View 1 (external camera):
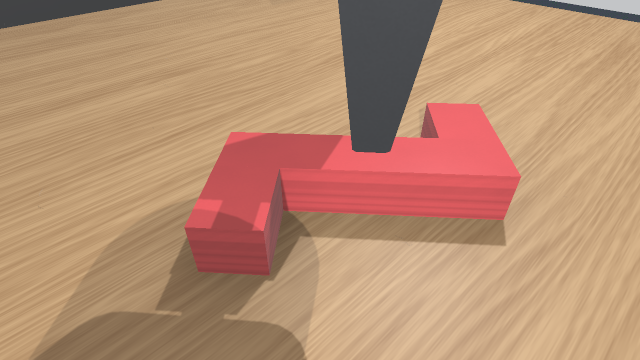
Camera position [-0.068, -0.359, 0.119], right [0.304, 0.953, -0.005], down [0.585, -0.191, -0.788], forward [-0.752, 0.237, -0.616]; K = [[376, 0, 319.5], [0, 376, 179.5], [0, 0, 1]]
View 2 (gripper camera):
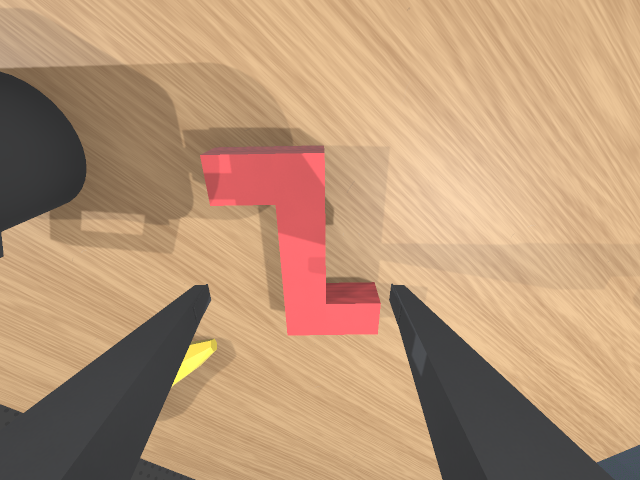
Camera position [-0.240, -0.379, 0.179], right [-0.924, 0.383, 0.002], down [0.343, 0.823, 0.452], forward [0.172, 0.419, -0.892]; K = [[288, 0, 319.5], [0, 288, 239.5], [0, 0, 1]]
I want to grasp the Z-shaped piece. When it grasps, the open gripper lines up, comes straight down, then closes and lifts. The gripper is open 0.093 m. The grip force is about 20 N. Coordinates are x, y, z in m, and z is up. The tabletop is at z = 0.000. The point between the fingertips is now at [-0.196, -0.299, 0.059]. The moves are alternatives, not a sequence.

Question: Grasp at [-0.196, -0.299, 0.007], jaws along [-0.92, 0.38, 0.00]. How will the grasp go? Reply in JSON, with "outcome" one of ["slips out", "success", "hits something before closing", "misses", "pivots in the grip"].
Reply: {"outcome": "success"}

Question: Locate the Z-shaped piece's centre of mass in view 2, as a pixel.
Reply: [303, 249]

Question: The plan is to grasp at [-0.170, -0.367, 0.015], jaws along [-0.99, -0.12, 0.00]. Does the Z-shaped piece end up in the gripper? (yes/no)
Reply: no

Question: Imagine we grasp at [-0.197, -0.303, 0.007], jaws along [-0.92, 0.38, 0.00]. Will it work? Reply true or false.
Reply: true

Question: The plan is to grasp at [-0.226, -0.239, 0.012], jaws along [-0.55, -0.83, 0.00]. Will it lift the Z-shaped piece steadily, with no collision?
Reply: Yes.

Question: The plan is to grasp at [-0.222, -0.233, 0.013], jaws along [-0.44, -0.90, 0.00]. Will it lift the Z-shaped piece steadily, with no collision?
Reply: Yes.

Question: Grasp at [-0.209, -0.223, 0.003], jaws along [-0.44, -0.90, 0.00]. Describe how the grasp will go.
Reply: It's held firmly, and lifts cleanly.

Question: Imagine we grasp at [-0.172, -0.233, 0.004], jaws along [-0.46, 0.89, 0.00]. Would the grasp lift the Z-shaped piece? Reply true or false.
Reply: false

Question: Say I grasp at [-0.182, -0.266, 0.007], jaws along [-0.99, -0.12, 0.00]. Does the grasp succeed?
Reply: Yes
